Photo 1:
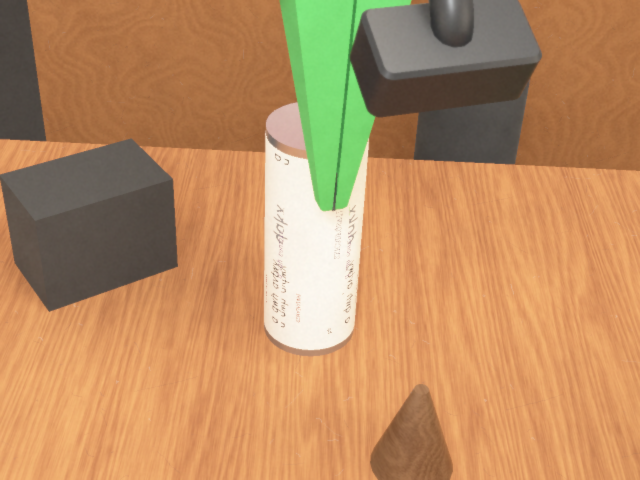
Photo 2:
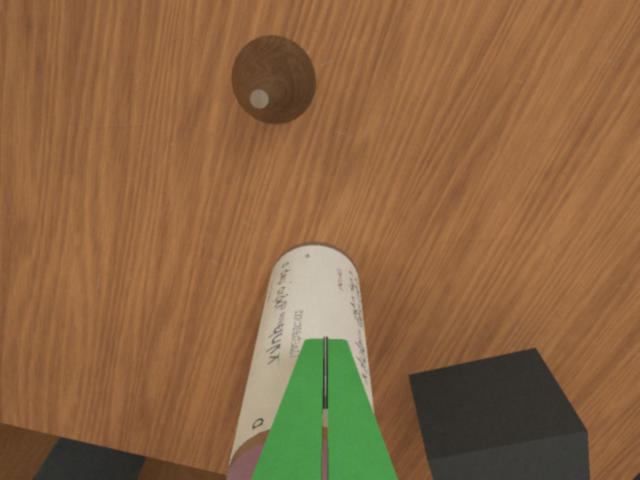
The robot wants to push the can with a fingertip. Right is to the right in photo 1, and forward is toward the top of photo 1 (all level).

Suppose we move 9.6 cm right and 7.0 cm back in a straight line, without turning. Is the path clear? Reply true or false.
true
